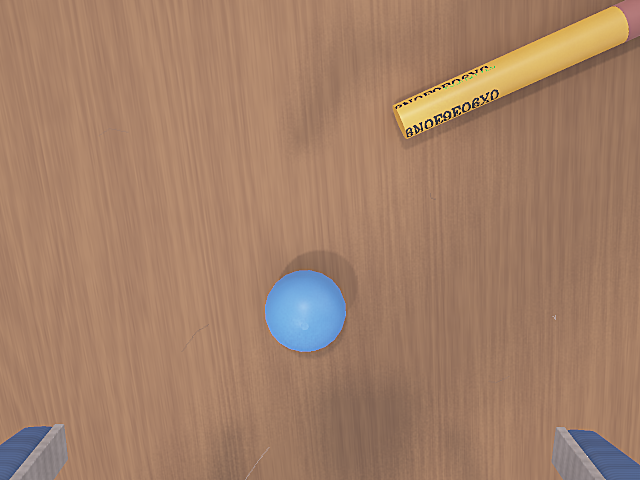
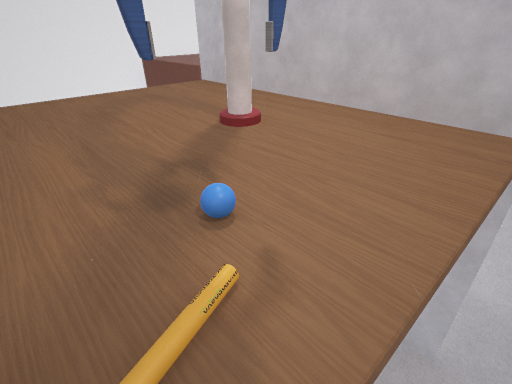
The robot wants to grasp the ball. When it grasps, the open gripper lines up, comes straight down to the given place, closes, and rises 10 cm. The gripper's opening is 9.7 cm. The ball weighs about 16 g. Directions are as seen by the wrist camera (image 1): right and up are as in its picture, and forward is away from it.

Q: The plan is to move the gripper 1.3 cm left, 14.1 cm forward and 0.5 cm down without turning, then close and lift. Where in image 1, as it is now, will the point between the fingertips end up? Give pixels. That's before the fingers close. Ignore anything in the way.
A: (287, 338)

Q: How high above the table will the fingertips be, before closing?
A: 2.2 cm

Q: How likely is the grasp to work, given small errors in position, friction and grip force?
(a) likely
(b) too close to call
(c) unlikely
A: c

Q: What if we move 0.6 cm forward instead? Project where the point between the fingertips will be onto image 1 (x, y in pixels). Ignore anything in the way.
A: (311, 431)

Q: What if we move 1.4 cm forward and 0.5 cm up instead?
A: (312, 397)

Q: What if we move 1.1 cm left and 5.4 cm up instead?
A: (256, 174)

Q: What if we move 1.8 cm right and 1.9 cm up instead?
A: (399, 346)

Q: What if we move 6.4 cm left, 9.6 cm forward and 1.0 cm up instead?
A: (144, 321)

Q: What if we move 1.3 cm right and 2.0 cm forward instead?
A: (368, 411)
